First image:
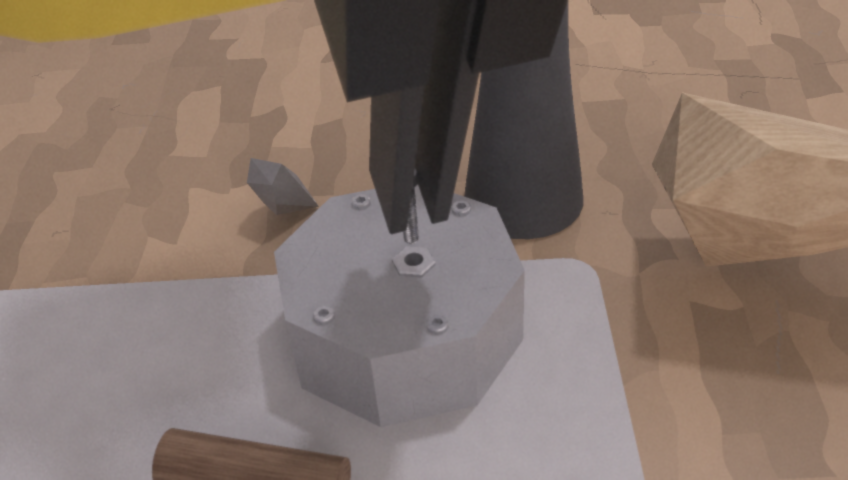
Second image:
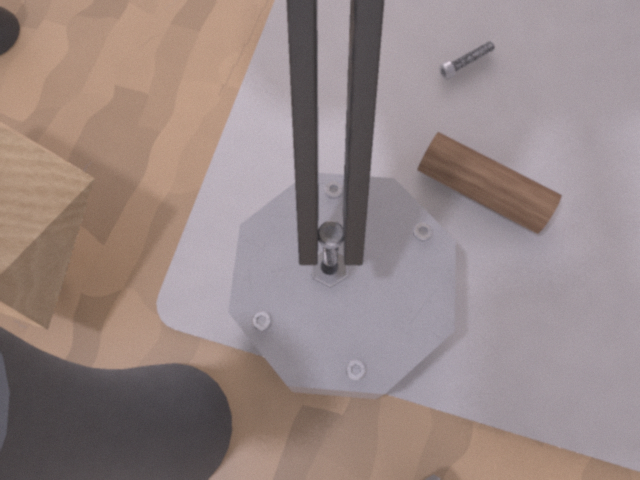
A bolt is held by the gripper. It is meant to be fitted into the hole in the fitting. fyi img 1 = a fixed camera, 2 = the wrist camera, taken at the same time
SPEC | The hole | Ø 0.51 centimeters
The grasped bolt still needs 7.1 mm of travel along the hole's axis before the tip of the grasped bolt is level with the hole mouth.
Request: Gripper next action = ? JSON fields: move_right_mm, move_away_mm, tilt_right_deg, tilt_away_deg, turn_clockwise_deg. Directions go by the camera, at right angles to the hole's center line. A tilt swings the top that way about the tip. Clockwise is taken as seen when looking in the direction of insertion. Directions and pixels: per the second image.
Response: {"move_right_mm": -0.1, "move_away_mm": 0.0, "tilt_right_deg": 0, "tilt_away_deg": 0, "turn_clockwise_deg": 0}
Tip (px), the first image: [411, 239]
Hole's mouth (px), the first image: [413, 259]
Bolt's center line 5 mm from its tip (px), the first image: [410, 225]
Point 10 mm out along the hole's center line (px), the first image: [411, 231]
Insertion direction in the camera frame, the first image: [0.06, 0.73, 0.68]
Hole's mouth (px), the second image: [329, 266]
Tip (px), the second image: [330, 259]
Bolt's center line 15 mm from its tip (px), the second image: [330, 241]
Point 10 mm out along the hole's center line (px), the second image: [329, 256]
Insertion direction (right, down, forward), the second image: [0.01, 0.31, 0.95]
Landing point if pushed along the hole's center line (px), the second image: [330, 266]
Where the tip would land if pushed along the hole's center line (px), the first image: [413, 259]
